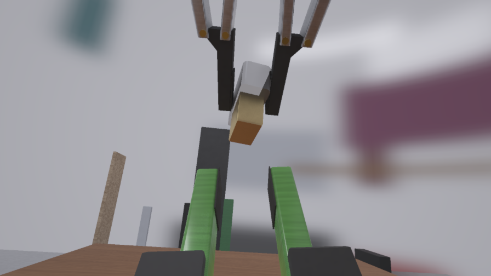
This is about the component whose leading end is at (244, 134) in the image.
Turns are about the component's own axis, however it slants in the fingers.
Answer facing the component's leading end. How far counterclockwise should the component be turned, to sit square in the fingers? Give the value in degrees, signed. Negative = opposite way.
11.5
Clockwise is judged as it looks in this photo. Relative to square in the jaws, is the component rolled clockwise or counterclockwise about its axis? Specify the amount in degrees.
11.5 degrees clockwise
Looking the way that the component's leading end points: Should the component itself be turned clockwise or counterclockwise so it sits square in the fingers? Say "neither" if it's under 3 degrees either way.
Clockwise
